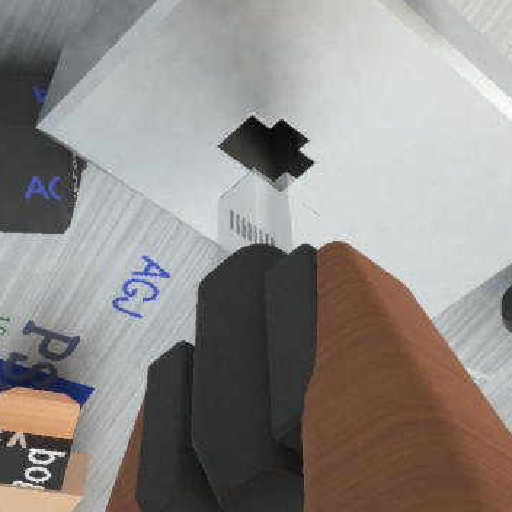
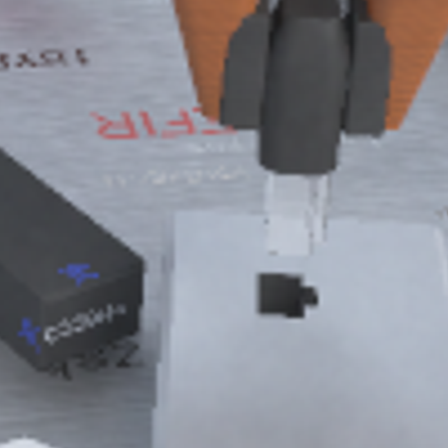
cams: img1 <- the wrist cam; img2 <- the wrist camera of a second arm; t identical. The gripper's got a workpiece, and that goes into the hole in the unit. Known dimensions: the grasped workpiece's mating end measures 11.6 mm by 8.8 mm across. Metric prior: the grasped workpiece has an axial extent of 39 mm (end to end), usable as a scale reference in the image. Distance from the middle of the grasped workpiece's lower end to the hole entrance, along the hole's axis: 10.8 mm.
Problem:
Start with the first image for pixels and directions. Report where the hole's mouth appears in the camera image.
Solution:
[266, 154]

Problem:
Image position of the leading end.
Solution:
[270, 206]

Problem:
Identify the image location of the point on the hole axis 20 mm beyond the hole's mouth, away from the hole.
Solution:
[273, 258]

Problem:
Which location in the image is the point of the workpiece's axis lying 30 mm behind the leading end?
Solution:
[283, 415]

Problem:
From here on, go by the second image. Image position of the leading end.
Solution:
[286, 235]

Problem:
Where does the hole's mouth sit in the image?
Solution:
[280, 295]

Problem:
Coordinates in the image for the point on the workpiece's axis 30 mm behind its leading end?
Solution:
[305, 59]

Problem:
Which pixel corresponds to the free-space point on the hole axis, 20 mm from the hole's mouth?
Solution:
[292, 183]

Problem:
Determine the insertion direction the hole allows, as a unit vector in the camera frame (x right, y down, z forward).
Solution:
[-0.08, 0.88, 0.48]

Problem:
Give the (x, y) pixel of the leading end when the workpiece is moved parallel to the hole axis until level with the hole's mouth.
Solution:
[280, 295]

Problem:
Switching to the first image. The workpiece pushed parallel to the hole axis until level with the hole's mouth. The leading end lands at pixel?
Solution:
[266, 154]

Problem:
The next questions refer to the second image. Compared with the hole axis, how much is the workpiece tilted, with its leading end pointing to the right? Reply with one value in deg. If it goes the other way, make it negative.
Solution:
0.0
